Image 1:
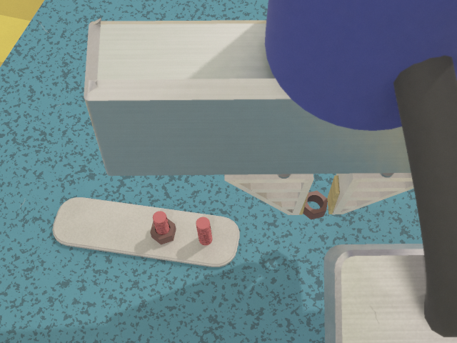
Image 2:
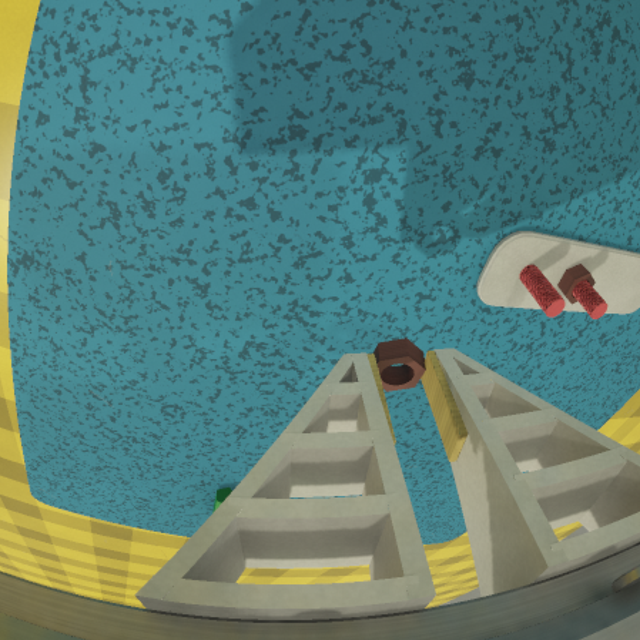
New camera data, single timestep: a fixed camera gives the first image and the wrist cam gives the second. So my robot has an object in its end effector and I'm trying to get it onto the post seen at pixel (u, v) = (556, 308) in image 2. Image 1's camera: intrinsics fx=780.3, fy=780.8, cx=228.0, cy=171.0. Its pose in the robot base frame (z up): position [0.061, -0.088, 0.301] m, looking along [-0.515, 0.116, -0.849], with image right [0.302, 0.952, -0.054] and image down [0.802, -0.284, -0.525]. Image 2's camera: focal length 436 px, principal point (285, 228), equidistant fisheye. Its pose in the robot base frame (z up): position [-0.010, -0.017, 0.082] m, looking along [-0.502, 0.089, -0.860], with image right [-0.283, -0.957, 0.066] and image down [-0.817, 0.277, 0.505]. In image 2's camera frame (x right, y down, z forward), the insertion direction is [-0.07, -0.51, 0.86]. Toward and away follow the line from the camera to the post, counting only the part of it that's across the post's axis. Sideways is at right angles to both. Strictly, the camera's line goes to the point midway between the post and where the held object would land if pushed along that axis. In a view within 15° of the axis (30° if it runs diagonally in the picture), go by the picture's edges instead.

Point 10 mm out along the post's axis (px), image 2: (576, 336)
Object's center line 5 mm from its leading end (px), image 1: (315, 202)
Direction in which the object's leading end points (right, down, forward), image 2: [0.13, -0.51, 0.85]
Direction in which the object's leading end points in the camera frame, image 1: [-0.14, 0.54, 0.83]
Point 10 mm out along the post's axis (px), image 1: (200, 211)
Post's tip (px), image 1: (202, 222)

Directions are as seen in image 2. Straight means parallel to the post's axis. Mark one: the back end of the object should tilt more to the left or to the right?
right

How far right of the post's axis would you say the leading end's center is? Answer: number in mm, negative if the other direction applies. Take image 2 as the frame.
-36

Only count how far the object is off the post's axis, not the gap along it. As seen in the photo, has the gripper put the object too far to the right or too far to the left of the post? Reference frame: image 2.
It has put it too far to the left.
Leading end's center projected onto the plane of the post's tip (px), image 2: (387, 330)
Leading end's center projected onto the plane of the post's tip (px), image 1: (311, 217)
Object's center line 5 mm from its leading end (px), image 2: (397, 374)
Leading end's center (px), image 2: (396, 355)
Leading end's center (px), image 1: (312, 208)

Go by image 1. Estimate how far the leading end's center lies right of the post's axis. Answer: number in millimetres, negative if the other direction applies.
45

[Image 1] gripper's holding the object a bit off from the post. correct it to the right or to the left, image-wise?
to the left
